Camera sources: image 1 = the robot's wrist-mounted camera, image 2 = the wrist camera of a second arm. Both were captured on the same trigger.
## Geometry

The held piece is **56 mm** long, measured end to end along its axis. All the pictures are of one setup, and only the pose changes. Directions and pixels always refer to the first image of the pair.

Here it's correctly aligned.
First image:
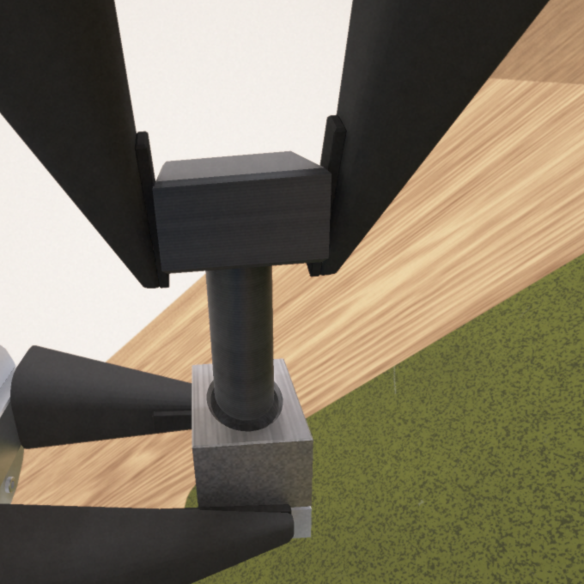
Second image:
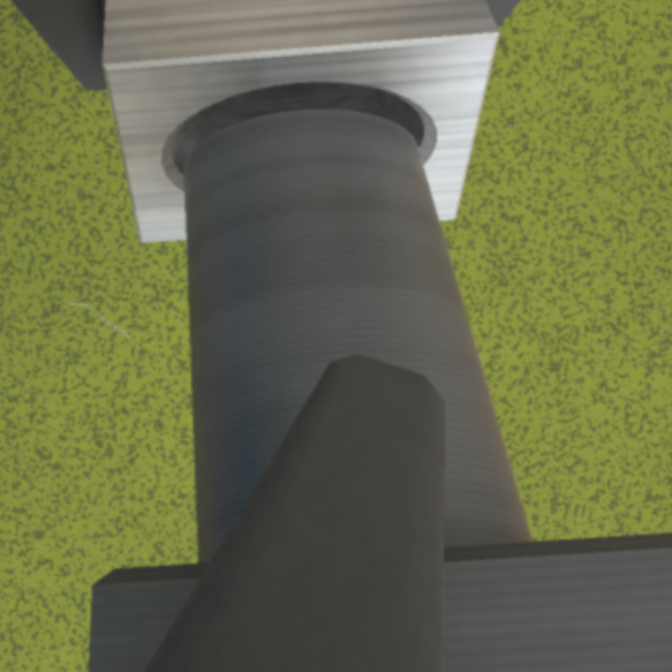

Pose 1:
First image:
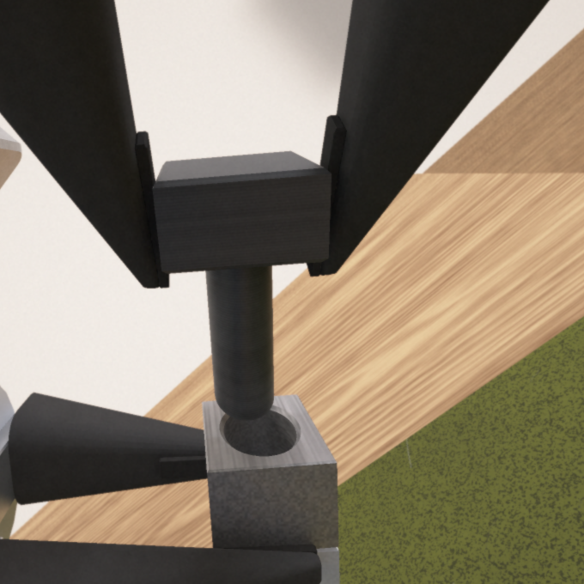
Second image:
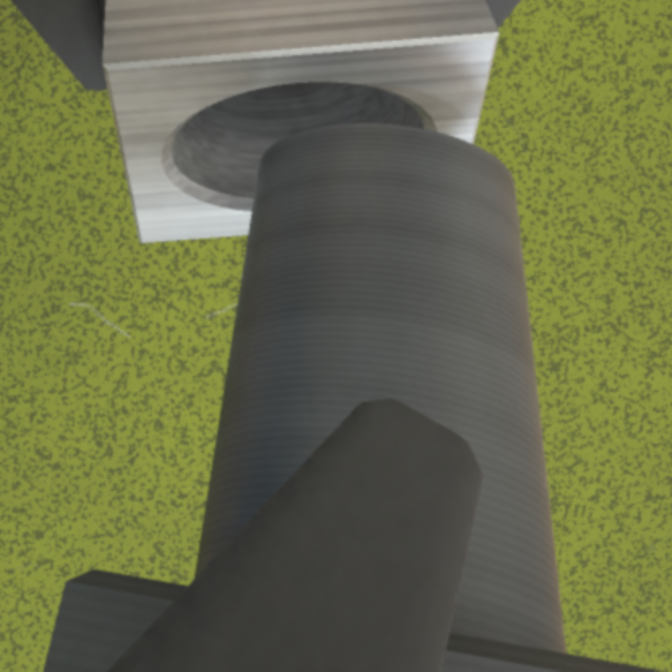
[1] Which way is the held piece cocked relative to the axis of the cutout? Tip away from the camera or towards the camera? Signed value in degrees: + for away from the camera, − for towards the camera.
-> +12
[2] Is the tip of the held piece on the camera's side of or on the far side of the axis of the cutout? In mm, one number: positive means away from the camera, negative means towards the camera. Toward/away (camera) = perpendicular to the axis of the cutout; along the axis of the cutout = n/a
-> +7
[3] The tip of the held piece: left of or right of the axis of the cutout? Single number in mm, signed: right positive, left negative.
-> -3
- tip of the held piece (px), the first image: (243, 391)
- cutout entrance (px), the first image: (259, 426)
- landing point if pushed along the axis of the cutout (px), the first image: (245, 414)

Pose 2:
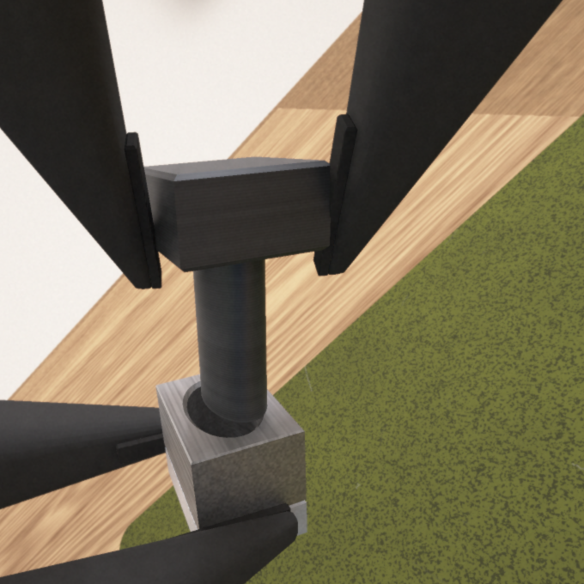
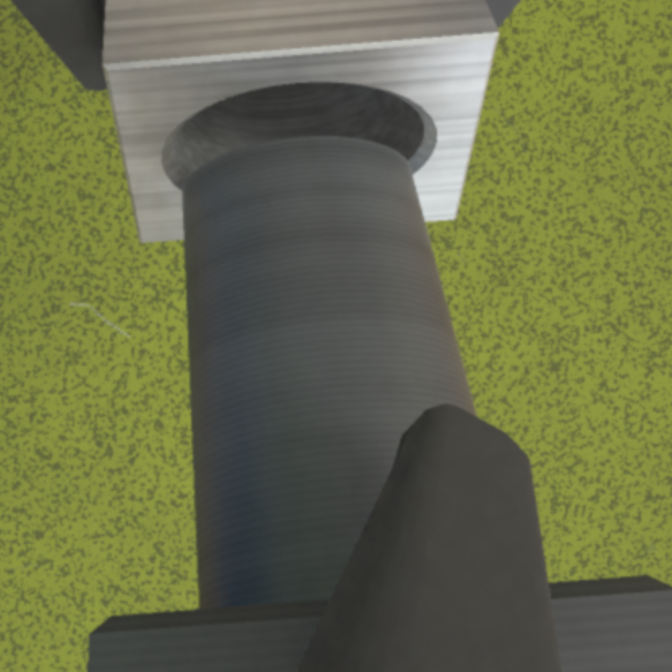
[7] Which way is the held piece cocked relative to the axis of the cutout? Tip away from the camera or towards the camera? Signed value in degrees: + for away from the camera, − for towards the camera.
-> -1
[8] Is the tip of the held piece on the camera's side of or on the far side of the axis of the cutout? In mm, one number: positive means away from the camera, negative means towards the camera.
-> 0
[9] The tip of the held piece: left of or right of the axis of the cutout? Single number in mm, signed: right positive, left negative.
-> +3
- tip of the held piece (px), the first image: (233, 396)
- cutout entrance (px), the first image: (222, 404)
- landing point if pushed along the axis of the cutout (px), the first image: (233, 402)

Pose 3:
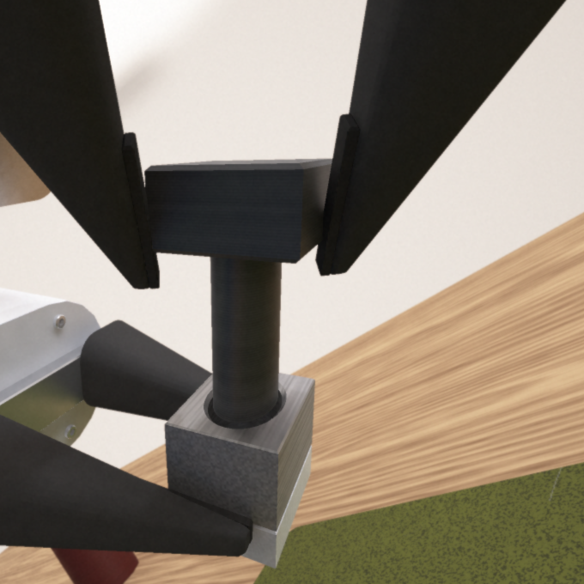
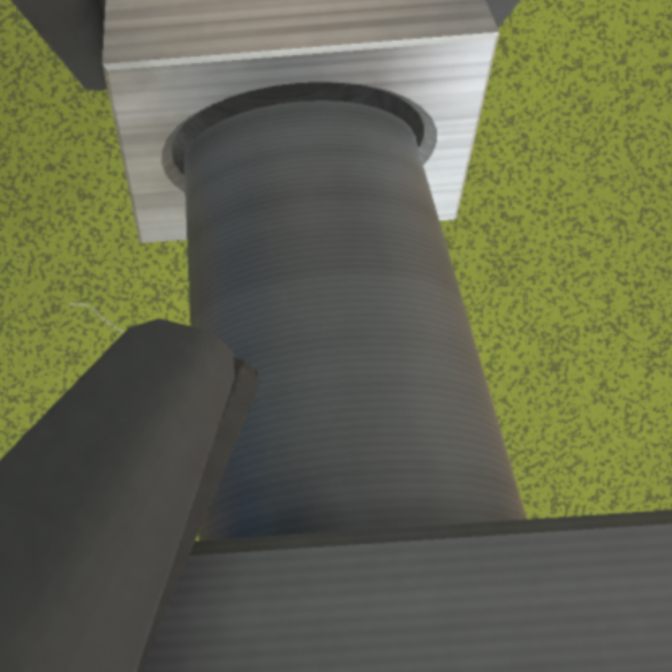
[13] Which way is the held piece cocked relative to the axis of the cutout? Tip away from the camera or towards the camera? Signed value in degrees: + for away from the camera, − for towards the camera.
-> 0
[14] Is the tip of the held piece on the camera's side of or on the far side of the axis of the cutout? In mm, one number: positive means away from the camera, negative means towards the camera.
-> 0
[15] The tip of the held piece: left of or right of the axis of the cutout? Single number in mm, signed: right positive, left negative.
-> 0
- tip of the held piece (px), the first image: (246, 398)
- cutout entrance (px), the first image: (245, 398)
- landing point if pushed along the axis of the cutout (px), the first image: (246, 398)

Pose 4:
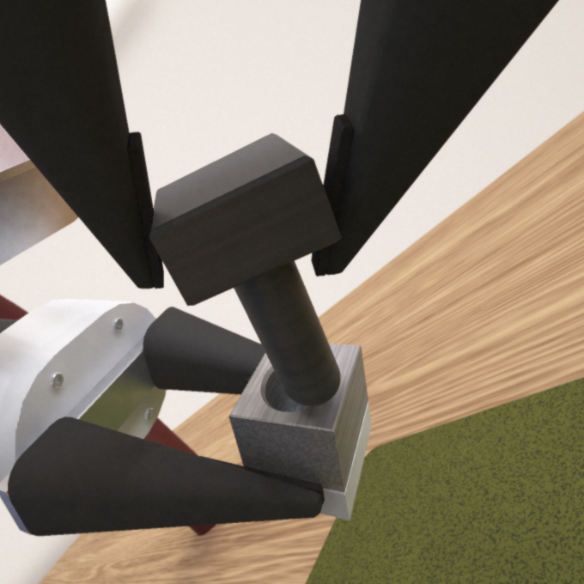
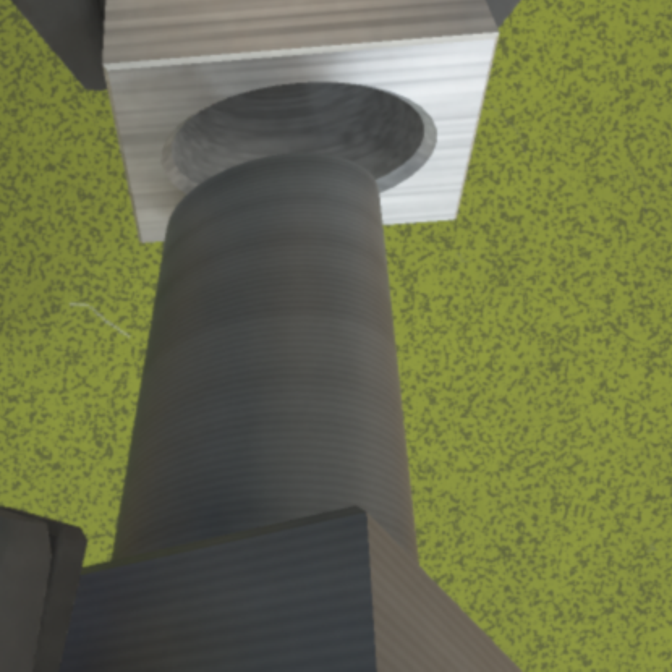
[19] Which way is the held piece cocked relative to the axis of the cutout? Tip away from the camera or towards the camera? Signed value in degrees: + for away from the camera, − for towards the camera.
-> +3
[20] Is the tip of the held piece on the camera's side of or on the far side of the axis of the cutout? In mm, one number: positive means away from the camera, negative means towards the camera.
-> -5
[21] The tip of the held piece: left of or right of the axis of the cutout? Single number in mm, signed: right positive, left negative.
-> +3
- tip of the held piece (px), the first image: (309, 375)
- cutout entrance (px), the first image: (297, 378)
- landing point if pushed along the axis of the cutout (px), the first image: (311, 387)

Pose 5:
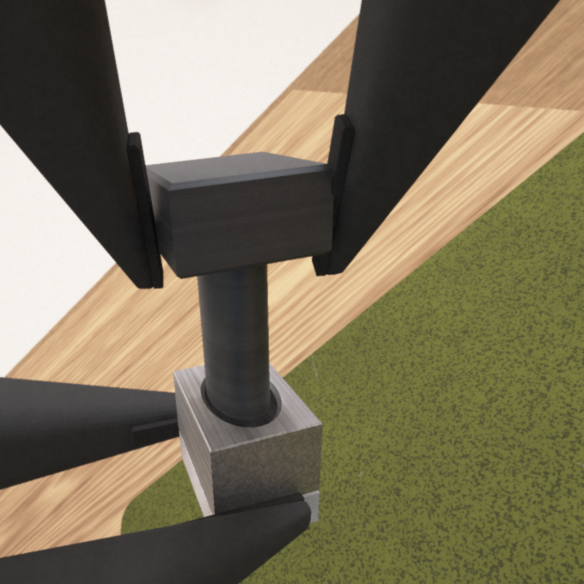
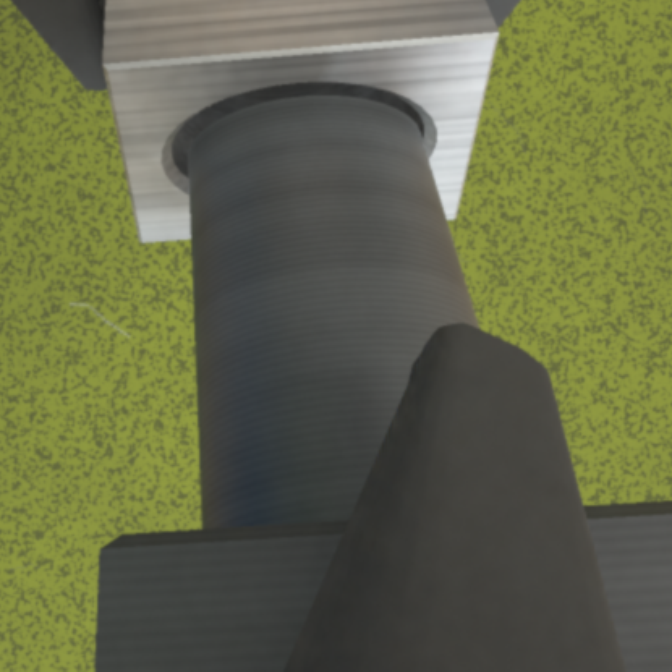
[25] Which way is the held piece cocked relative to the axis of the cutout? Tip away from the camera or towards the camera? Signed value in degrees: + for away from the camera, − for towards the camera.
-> 0
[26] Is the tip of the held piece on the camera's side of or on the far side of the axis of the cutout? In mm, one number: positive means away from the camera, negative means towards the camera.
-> 0
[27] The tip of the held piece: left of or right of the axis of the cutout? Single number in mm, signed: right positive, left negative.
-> -1
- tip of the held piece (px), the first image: (237, 392)
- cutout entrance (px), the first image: (239, 393)
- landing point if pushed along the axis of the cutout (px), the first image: (237, 393)
